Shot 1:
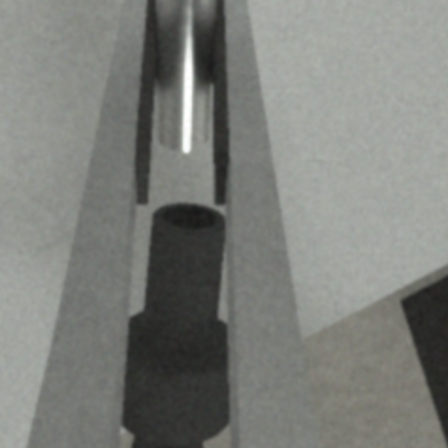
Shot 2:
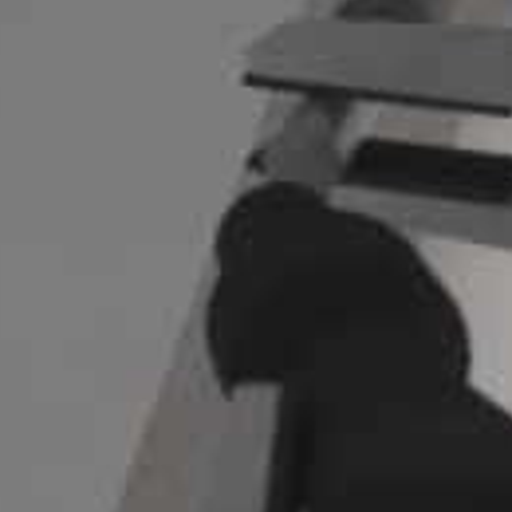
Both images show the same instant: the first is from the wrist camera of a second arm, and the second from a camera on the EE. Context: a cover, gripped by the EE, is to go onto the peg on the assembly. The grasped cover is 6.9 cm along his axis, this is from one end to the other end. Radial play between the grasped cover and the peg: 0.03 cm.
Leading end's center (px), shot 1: x=189, y=217
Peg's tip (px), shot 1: x=182, y=132
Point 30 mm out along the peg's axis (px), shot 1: x=179, y=249
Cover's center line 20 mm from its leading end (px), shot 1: x=180, y=320
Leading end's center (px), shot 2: x=278, y=241
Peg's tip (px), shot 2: x=301, y=164
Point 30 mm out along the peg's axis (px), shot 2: x=236, y=265
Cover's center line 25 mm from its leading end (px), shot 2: x=325, y=324
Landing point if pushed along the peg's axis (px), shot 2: x=316, y=178
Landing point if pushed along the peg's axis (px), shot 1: x=192, y=139
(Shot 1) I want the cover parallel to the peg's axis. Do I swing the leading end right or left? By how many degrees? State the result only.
3.8° left
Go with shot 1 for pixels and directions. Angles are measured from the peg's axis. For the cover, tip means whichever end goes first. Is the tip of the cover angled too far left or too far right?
Too far right
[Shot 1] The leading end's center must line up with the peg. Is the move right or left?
Left
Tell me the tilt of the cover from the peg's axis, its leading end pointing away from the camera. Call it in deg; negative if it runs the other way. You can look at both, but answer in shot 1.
24.5
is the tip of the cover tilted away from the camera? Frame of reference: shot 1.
yes
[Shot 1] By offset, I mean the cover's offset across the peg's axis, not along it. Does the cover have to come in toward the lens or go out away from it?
out
